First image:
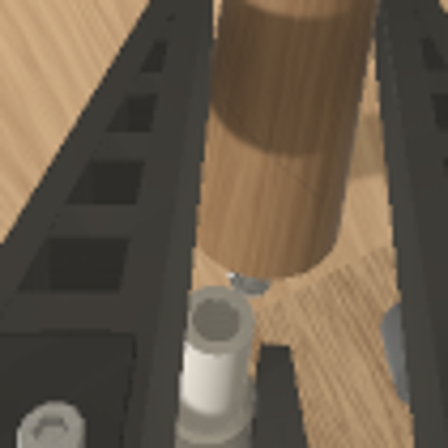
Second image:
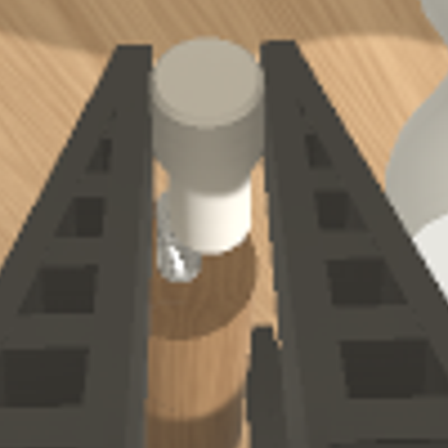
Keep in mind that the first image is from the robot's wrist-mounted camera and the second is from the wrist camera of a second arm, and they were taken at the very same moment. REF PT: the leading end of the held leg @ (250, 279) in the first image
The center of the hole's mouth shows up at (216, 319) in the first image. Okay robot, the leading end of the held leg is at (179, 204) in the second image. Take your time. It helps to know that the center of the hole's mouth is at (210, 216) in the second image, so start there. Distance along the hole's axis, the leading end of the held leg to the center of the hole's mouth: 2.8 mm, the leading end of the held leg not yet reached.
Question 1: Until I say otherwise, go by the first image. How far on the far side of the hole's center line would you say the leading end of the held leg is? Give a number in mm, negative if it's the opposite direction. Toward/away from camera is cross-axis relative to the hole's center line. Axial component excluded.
4
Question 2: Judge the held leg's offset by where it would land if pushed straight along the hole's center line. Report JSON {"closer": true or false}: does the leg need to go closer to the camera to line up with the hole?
{"closer": true}
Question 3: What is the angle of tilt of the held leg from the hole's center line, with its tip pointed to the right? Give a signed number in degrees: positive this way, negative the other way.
-2
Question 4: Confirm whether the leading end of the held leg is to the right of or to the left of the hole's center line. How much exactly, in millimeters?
4 mm right
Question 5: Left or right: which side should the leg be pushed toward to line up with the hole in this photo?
left
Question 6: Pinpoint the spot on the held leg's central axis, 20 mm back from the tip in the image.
(271, 160)
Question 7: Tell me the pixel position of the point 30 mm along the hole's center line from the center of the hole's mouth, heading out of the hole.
(240, 134)
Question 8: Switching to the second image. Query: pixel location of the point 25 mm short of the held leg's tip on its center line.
(179, 324)
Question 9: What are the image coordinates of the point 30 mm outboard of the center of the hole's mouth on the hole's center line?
(214, 362)
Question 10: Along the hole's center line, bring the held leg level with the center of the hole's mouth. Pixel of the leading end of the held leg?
(178, 190)
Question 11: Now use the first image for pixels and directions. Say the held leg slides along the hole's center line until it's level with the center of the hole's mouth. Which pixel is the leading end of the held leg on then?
(247, 295)
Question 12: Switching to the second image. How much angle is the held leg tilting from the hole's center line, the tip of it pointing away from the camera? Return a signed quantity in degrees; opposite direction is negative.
0
